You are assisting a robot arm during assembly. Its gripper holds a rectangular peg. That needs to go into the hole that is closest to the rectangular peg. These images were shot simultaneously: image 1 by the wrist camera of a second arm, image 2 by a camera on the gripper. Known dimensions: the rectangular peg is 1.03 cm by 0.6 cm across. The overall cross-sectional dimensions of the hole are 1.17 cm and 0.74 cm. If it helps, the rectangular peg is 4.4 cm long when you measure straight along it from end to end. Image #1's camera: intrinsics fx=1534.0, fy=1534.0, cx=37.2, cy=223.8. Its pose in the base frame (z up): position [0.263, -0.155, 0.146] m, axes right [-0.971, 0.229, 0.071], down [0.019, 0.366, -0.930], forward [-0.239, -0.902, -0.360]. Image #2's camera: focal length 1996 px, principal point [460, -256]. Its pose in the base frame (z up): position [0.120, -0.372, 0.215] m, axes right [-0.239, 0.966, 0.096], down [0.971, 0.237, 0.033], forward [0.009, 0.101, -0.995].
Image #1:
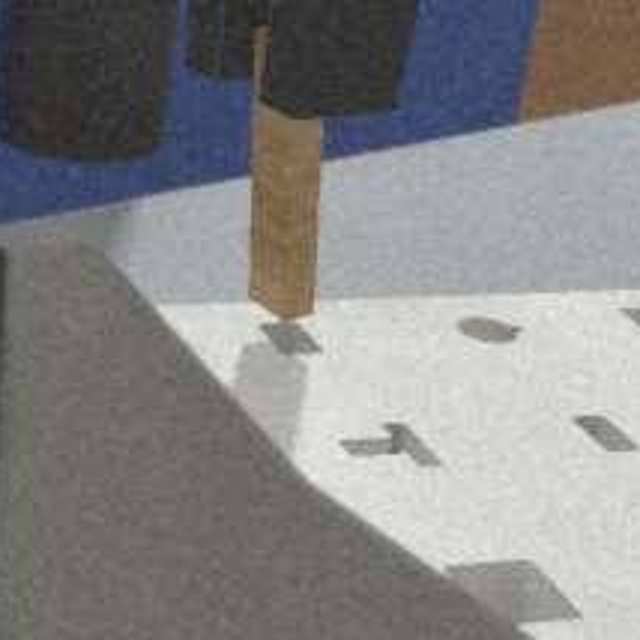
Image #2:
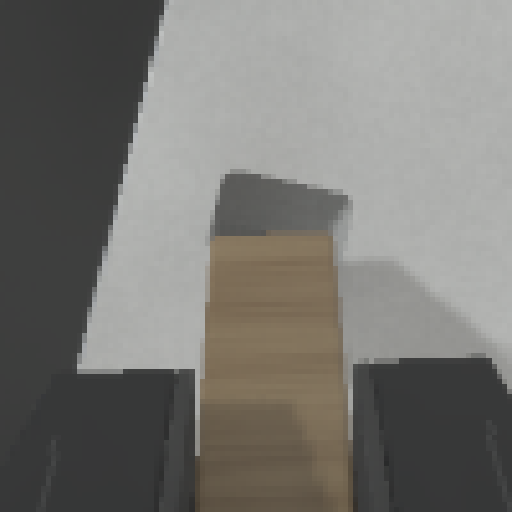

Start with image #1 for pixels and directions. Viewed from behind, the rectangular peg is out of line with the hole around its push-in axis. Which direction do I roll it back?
Clockwise
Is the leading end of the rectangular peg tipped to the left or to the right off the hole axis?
Right
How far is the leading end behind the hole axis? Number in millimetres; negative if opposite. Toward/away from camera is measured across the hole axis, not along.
-0.8
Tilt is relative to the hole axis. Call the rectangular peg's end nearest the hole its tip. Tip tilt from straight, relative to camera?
4° away from the camera.
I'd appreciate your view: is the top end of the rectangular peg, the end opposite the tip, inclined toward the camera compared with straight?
Yes
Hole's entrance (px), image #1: [290, 337]
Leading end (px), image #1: [281, 304]
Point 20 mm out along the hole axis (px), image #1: [306, 221]
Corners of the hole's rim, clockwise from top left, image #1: [255, 323], [297, 321], [326, 353], [282, 354]
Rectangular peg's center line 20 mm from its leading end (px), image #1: [285, 188]
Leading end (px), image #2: [272, 268]
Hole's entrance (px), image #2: [280, 223]
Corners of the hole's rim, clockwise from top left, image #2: [224, 167], [357, 196], [336, 280], [203, 251]
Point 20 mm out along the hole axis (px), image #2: [282, 295]
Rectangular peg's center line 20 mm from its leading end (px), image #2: [273, 380]
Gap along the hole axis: 5.7 mm
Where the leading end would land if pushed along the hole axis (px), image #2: [272, 248]
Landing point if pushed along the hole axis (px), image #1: [276, 337]
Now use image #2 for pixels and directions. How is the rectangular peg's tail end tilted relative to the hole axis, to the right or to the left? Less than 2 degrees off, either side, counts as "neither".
neither
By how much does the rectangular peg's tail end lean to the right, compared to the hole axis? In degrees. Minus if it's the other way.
0
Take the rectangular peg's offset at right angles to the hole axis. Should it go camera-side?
Yes.
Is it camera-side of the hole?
No.
